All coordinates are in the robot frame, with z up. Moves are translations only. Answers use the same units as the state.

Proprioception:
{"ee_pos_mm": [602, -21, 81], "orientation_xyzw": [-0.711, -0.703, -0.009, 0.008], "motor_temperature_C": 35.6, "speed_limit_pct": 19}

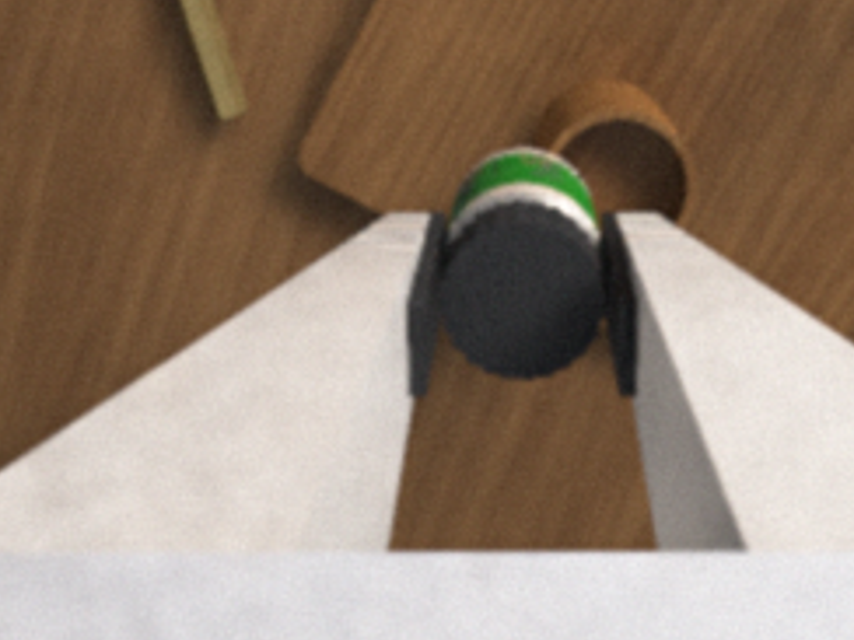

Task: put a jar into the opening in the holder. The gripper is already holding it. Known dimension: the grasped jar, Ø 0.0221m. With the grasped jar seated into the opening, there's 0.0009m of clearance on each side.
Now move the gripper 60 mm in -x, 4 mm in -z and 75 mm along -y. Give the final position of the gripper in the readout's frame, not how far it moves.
[542, -96, 77]
